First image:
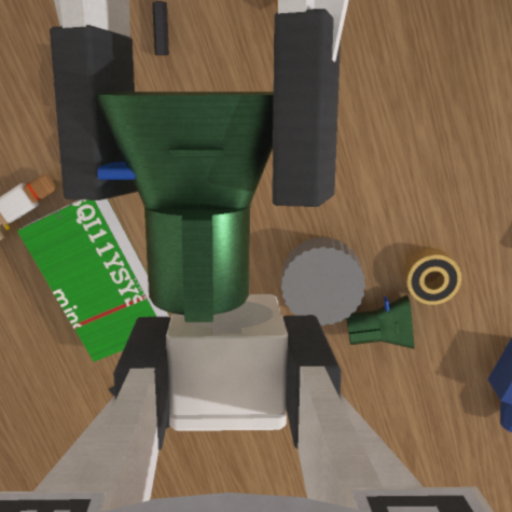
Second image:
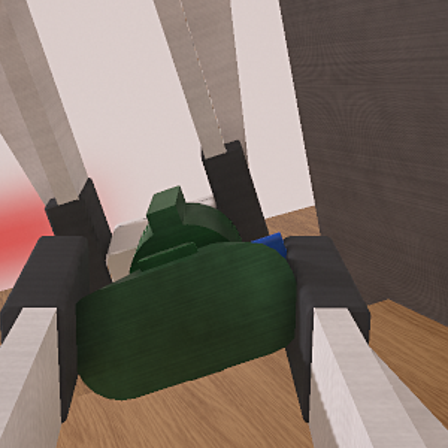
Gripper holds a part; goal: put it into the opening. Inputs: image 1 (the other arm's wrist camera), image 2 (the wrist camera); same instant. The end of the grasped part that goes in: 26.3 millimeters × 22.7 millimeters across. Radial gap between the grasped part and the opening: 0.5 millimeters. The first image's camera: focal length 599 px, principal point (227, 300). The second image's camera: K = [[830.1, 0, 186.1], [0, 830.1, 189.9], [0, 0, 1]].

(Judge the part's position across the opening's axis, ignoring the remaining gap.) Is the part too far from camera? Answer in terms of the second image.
No
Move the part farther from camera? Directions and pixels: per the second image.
Yes
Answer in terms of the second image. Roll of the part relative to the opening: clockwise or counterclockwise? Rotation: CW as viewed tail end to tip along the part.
Counterclockwise
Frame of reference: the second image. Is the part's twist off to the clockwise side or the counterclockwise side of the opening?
counterclockwise
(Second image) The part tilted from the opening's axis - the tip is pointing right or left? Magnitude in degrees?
Right, 2°
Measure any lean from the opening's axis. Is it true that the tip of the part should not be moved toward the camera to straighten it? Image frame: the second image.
No
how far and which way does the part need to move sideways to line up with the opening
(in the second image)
1.3 mm left
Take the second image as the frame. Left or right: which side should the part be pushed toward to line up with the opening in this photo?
left
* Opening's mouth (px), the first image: (226, 313)
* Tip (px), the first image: (199, 297)
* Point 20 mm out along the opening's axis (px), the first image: (226, 235)
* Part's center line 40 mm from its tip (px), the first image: (195, 112)
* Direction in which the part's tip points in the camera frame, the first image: [0.00, 0.93, 0.36]
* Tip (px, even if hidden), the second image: (191, 252)
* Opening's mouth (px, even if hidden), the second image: (185, 307)
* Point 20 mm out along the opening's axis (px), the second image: (185, 345)
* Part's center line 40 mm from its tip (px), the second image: (184, 315)
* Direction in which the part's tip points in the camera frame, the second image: [0.03, -0.19, 0.98]
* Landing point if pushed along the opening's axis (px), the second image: (190, 239)
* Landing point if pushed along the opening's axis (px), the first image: (199, 333)
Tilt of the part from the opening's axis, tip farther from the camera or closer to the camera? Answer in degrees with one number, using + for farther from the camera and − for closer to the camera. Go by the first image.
+5
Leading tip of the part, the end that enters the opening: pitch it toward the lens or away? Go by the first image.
Toward the lens
